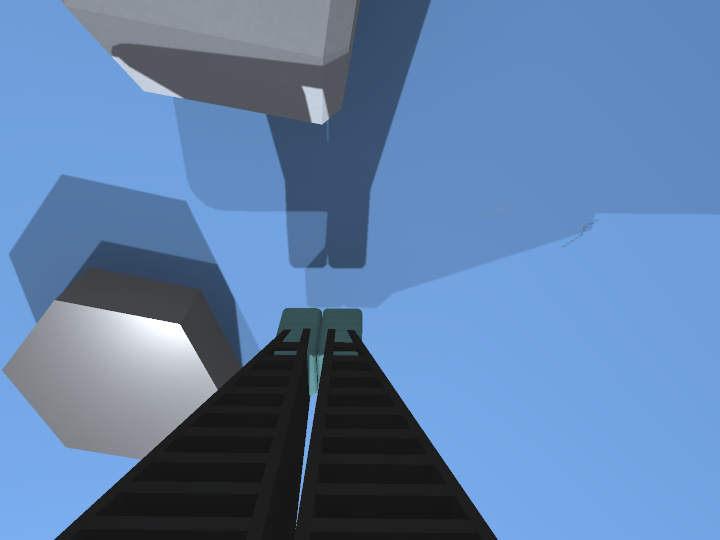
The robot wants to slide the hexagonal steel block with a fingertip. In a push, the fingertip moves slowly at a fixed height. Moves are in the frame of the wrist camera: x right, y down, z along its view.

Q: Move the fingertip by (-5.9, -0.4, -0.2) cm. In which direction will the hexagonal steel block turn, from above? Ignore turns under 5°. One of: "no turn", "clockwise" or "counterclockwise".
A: counterclockwise

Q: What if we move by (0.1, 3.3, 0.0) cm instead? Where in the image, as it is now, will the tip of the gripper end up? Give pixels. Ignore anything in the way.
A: (328, 456)

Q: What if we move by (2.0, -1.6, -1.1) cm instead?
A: (408, 262)

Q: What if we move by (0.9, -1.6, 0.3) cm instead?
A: (357, 265)
